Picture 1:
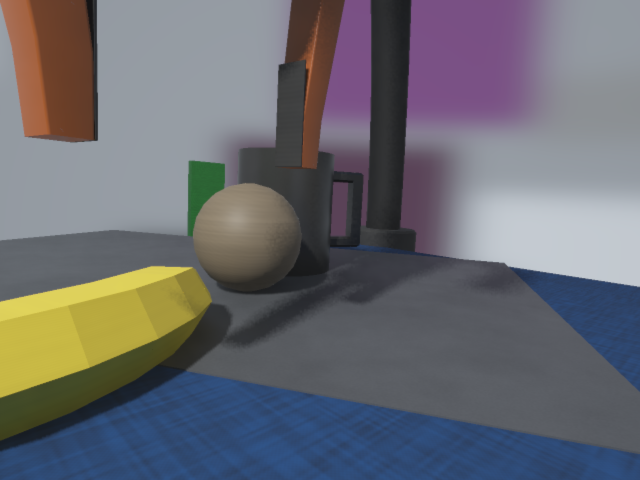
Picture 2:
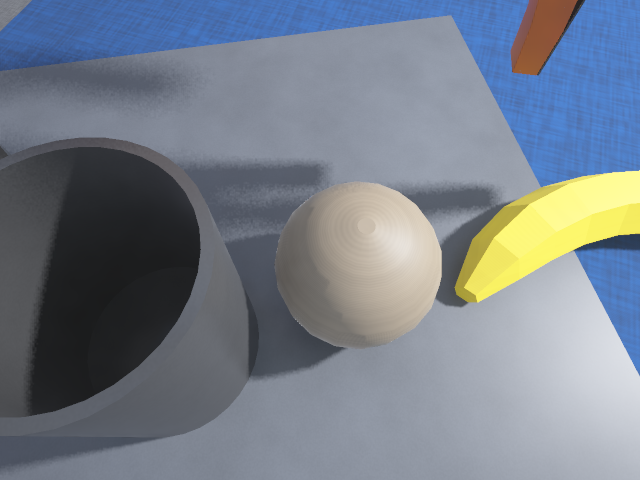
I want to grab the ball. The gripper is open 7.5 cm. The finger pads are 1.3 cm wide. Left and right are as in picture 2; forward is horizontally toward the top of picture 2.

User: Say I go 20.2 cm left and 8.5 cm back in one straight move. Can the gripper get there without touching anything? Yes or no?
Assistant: No
